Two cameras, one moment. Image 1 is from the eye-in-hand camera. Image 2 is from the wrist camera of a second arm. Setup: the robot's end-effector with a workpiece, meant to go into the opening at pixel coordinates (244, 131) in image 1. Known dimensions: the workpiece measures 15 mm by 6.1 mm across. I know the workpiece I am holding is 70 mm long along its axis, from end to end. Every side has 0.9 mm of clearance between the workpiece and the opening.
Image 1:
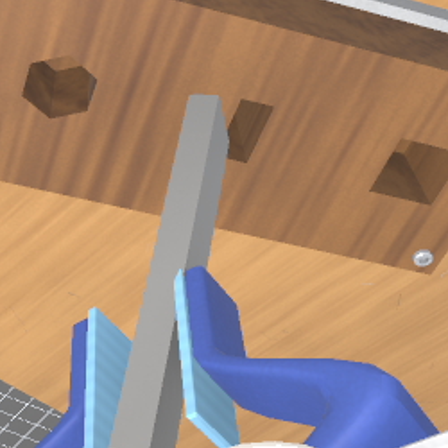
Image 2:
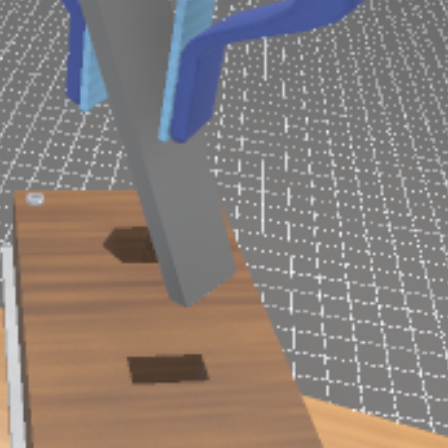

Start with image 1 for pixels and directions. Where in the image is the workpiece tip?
(210, 115)
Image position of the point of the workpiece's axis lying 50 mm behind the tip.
(164, 345)
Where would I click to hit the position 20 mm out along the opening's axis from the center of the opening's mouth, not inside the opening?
(258, 189)
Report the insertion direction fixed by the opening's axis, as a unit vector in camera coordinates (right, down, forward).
[0.01, -0.53, 0.85]
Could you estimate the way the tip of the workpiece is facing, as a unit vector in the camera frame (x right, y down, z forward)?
[0.24, -0.74, 0.63]
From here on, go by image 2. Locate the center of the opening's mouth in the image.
(168, 368)
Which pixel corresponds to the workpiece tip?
(204, 288)
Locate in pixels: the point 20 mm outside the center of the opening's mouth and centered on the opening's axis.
(180, 298)
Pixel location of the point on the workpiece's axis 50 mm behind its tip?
(146, 79)
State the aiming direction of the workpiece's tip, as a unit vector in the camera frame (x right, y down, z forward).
[0.25, 0.82, 0.51]
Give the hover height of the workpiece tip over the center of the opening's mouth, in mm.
11 mm
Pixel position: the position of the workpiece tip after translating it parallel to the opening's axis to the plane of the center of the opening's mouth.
(196, 325)
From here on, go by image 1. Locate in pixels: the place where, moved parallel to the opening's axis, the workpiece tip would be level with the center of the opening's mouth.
(204, 86)
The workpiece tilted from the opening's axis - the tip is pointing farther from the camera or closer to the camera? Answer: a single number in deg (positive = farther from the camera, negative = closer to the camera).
-13
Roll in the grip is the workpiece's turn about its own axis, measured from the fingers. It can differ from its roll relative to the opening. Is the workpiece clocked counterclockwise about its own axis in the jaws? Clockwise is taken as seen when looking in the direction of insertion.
No
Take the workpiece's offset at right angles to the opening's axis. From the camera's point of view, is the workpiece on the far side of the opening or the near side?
The near side
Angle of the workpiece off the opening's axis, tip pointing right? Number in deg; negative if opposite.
18
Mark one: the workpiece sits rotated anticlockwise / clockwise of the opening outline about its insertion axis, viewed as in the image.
anticlockwise
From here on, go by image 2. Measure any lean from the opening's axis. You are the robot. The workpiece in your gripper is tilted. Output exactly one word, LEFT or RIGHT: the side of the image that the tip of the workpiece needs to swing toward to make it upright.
LEFT
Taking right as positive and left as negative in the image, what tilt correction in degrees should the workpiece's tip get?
-22°
